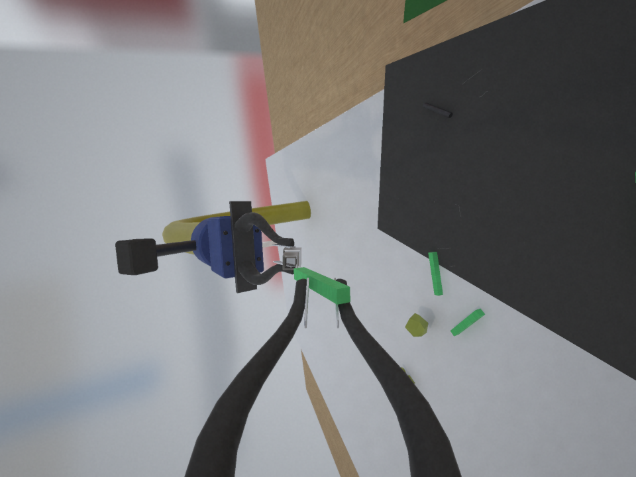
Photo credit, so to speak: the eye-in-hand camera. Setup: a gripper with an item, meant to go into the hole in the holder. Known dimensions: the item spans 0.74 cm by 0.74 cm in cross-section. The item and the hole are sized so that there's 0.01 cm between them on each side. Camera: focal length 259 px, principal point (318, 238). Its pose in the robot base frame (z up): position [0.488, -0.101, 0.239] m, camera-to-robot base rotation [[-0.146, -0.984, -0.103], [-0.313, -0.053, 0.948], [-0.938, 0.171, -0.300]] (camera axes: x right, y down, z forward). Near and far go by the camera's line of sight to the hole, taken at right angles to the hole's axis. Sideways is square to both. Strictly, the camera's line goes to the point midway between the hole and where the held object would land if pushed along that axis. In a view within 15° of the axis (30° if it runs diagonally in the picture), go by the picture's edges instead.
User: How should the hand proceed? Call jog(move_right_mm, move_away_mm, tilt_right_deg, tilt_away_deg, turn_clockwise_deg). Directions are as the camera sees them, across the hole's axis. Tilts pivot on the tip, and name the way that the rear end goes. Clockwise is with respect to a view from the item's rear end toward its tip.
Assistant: jog(-8.4, -0.2, -23, 15, 1)
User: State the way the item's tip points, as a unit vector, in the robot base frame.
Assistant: [0.04, 0.99, 0.13]
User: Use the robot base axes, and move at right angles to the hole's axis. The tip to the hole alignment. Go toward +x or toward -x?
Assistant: +x
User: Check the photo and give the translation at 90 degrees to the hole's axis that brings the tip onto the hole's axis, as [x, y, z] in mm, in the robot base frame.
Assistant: [4.3, 2.2, 6.9]
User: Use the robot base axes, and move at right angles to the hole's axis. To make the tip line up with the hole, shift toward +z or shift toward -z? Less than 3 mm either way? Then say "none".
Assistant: +z
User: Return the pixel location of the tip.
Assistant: (299, 273)
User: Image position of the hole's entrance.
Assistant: (289, 263)
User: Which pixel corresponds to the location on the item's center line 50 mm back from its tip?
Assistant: (337, 292)
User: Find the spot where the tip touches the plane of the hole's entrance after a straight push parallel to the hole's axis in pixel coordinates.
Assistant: (300, 267)
